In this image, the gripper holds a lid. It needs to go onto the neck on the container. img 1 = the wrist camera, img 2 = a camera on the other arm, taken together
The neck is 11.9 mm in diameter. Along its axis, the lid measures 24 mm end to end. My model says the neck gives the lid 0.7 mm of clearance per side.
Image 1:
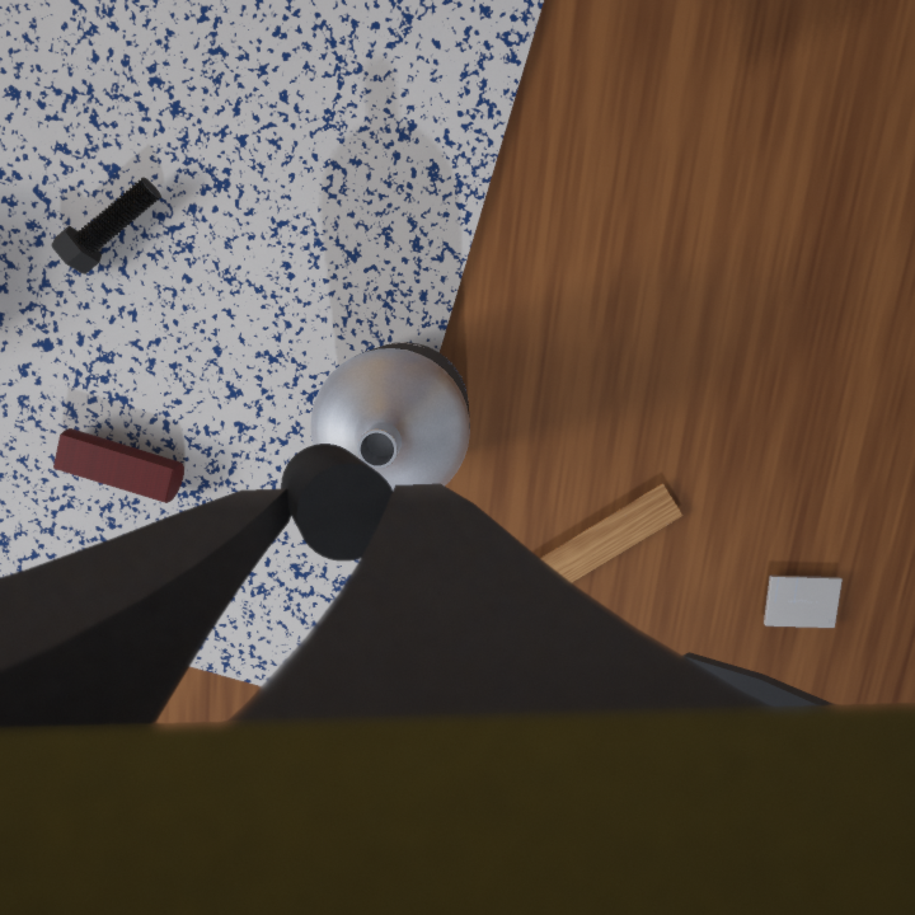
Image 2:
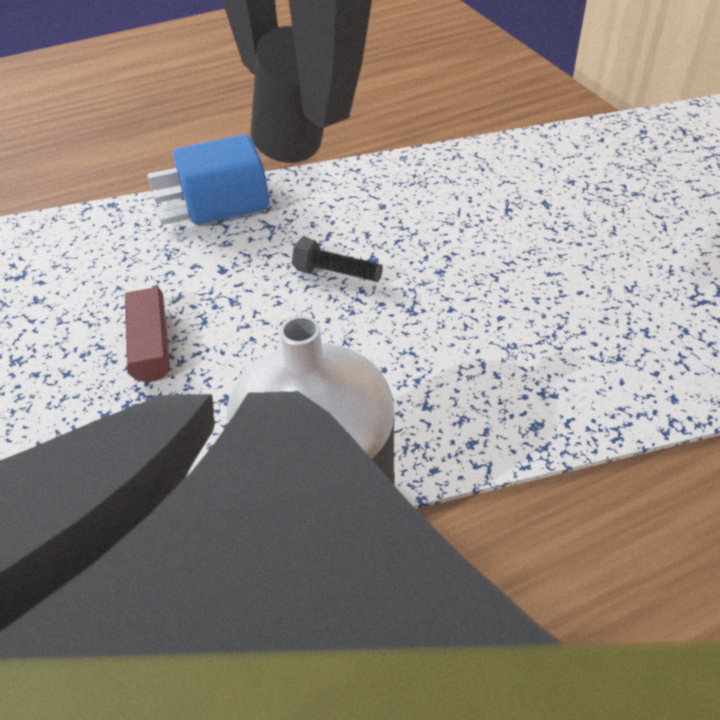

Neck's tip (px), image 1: (377, 449)
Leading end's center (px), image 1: (323, 484)
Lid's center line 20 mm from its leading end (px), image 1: (343, 507)
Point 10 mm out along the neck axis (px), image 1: (372, 456)
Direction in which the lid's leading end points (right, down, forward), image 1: [-0.35, -0.16, 0.92]
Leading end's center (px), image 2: (286, 135)
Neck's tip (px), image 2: (299, 329)
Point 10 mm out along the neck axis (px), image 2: (296, 304)
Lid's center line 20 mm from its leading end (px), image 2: (295, 70)
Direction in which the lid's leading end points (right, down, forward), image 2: [-0.18, 0.43, 0.88]
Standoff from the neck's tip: 59.9 mm
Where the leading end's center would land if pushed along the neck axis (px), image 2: (308, 317)
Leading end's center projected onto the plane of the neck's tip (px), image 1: (365, 434)
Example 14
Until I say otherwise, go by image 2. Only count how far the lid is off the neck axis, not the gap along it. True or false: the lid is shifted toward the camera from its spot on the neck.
False
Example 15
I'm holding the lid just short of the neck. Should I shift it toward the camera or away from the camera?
I should shift it toward the camera.
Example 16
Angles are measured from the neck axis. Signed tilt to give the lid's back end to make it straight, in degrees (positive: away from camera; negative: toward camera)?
+19°
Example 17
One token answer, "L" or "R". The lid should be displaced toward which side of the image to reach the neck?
L
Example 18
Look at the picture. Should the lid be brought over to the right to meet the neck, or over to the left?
left
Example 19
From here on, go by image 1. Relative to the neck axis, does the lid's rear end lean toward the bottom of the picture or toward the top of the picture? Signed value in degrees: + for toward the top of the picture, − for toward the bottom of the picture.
+2
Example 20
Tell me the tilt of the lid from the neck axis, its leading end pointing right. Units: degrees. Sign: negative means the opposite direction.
-21
